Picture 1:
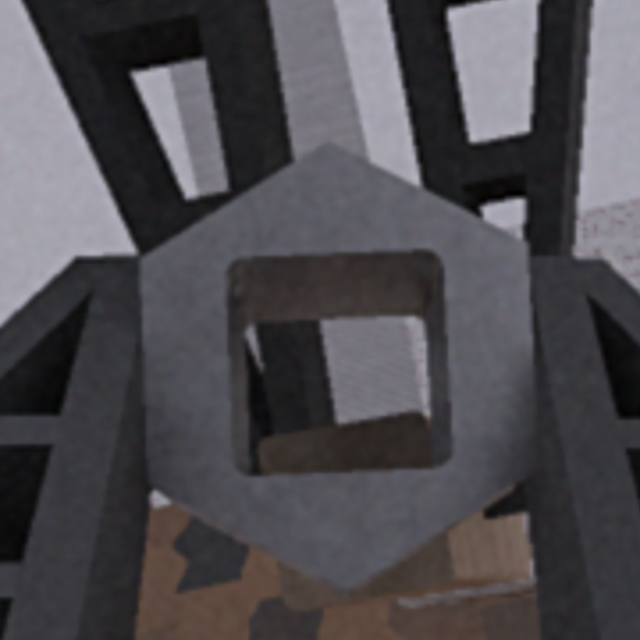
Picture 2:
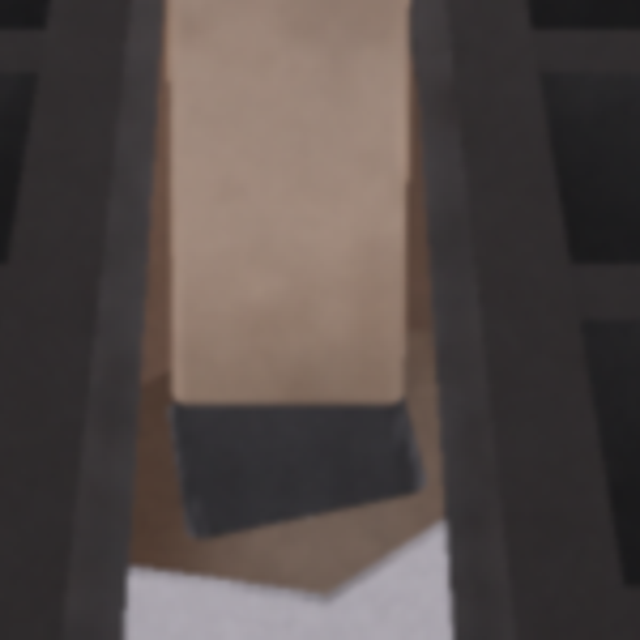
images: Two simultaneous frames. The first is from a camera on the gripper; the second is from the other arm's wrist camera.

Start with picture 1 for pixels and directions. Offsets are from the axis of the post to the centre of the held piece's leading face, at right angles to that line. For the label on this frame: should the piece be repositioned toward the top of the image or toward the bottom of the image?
Bottom
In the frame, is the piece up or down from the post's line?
It's up from the line in the frame.
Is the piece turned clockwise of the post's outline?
Yes.
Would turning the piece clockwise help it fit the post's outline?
No.
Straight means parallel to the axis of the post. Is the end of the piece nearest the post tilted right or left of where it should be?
left
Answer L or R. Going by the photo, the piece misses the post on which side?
L
